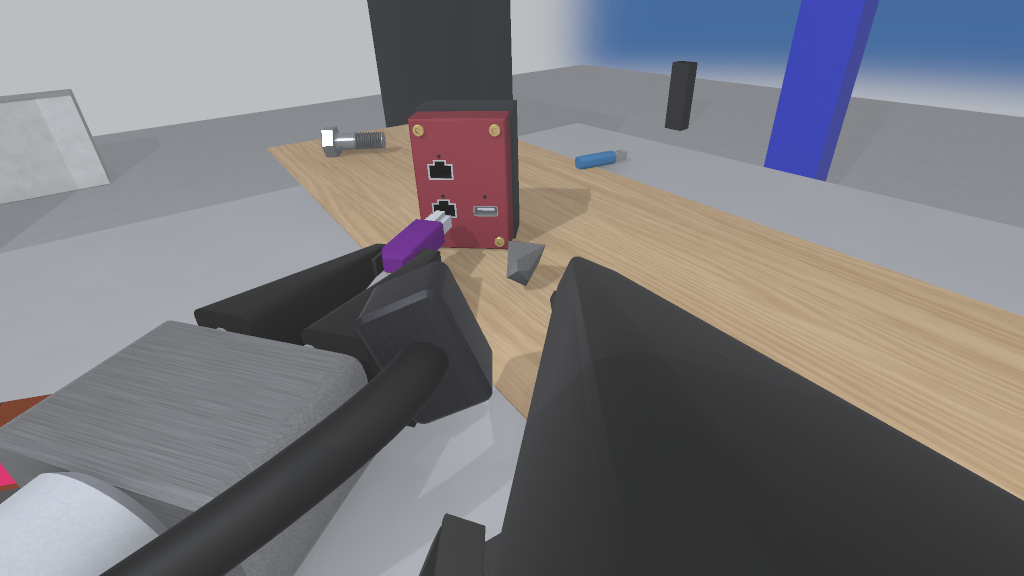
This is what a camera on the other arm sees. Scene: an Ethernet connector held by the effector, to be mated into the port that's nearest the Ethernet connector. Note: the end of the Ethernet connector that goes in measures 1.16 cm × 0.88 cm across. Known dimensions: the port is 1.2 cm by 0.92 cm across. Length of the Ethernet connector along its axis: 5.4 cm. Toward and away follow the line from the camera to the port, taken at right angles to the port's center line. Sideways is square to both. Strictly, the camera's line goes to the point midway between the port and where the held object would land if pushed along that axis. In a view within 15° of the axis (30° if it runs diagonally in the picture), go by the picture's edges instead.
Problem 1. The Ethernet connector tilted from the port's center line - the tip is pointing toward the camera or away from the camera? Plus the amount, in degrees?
6° toward
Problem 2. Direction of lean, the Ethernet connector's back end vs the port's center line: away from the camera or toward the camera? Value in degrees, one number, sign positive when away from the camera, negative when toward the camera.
+6
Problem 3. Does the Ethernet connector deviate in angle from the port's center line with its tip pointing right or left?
Right
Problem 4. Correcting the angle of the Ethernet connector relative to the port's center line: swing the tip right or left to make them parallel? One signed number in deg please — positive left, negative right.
+9
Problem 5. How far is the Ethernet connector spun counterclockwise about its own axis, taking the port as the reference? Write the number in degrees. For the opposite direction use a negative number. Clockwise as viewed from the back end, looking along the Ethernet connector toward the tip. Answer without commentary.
0
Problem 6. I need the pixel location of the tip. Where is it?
(441, 220)
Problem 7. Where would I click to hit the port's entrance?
(444, 210)
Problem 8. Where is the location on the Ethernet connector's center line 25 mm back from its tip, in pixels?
(421, 239)
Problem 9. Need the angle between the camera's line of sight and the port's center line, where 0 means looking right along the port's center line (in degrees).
27
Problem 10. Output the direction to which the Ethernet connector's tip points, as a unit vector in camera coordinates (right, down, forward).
[0.31, -0.49, 0.82]
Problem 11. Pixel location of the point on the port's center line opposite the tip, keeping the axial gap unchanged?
(439, 218)
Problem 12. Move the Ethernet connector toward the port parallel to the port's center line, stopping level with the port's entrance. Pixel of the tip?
(446, 212)
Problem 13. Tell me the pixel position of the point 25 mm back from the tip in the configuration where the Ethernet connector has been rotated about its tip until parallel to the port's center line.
(430, 239)
